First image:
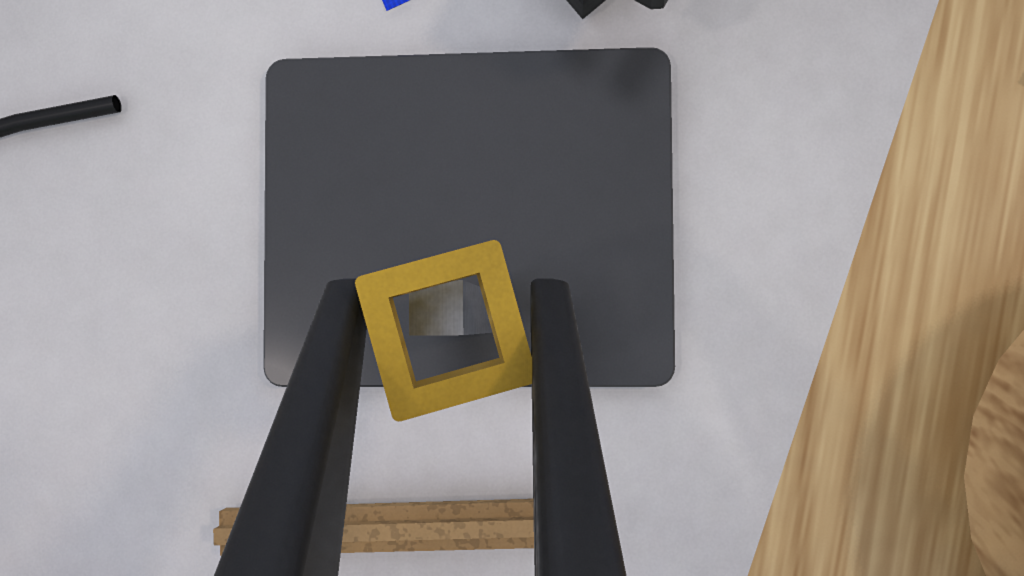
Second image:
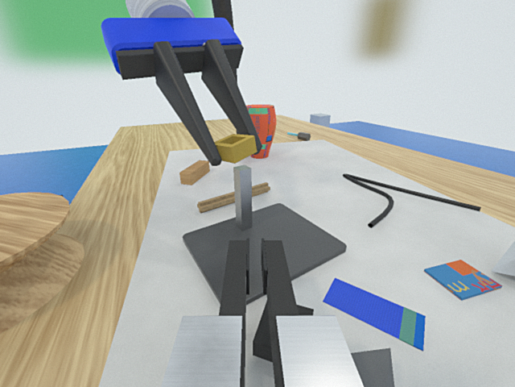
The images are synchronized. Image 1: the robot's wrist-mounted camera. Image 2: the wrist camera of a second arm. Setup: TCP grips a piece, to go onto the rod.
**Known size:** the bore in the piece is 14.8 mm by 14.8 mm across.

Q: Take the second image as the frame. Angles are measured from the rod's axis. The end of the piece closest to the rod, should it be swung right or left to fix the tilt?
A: It should be swung left.
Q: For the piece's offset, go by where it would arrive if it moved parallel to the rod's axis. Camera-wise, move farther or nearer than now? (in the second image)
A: Nearer
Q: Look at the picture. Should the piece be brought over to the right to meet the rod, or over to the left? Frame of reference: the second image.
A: right
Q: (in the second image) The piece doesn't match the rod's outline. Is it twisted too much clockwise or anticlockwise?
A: anticlockwise
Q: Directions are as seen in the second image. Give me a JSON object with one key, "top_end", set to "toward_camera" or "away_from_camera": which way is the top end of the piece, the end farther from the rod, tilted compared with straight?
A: {"top_end": "toward_camera"}
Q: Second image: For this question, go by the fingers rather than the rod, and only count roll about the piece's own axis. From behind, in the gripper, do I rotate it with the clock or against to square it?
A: with
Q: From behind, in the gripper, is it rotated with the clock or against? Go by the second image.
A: against
